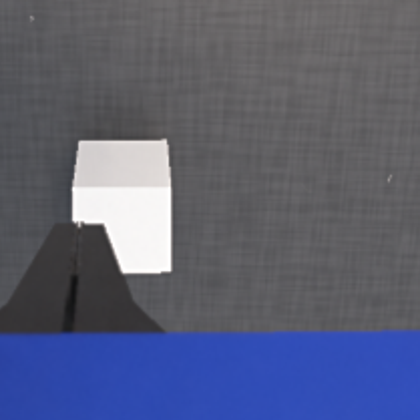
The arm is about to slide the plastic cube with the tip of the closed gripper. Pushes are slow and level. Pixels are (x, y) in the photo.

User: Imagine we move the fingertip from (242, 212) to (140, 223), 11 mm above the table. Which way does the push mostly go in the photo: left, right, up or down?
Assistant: left

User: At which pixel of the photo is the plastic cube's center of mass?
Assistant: (123, 203)

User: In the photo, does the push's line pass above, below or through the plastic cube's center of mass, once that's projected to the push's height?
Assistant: Below it

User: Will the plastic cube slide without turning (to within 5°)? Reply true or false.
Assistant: false
